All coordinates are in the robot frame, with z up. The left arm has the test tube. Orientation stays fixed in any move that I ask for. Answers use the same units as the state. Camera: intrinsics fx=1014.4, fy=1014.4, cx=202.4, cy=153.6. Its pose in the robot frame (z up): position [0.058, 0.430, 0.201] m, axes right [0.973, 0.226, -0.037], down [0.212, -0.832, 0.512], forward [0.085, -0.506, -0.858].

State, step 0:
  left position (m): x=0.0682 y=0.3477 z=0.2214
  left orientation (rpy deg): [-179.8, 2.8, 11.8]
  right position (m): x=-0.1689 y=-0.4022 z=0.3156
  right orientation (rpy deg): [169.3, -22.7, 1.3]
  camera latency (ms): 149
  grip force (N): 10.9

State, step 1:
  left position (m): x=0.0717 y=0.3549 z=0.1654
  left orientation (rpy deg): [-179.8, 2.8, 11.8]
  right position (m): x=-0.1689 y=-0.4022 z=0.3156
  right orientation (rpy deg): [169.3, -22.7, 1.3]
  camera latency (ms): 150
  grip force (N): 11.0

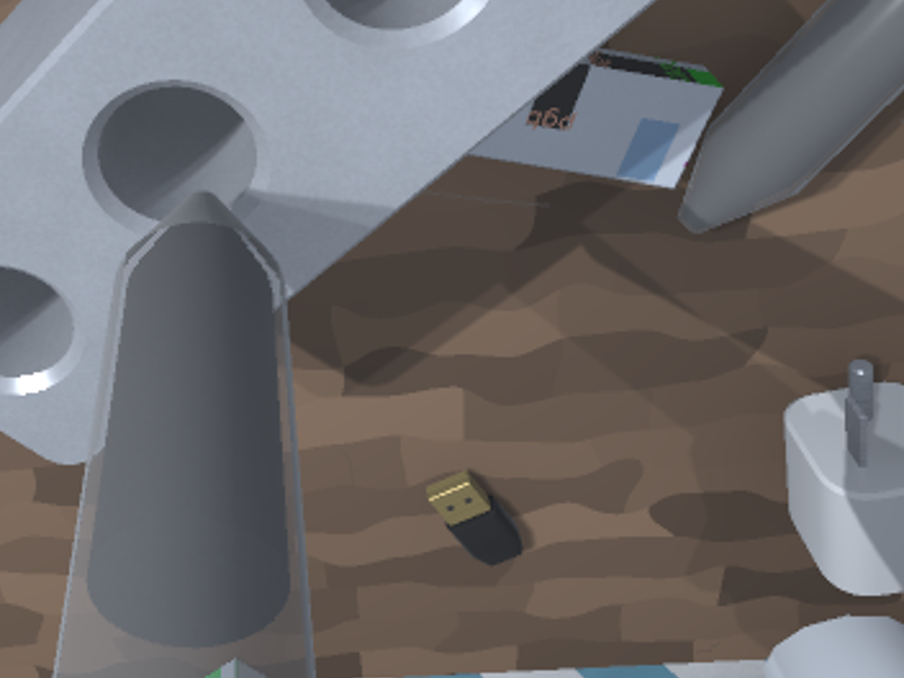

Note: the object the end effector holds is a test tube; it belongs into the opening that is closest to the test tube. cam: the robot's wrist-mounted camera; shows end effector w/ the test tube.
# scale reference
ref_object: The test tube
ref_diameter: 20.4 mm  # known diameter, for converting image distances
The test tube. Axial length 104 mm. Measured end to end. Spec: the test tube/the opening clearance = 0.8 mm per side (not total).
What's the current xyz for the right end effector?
x=-0.1689 y=-0.4022 z=0.3156
